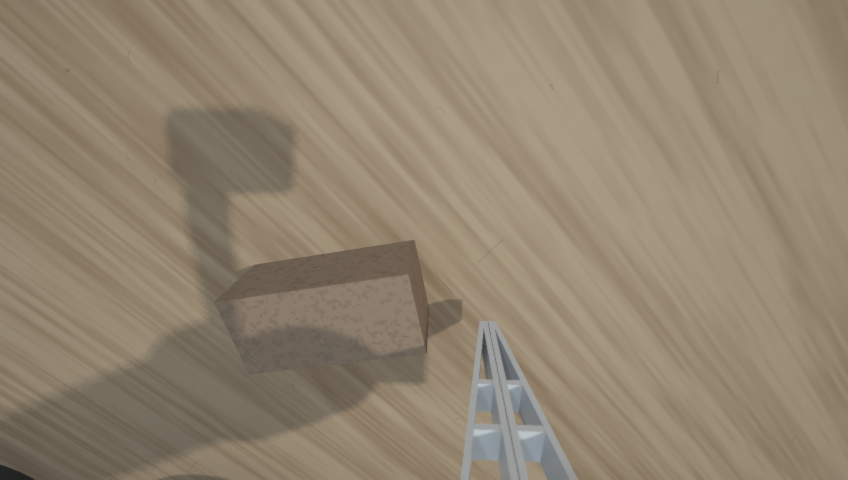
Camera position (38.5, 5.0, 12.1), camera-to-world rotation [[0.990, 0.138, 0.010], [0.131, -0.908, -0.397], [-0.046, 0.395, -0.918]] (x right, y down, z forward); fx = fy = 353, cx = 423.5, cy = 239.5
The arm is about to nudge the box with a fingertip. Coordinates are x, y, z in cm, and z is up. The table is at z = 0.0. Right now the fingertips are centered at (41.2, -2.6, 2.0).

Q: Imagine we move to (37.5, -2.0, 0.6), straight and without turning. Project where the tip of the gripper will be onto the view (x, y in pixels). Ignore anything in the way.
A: (387, 284)

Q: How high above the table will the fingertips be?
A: 0.6 cm

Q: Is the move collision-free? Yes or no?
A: No
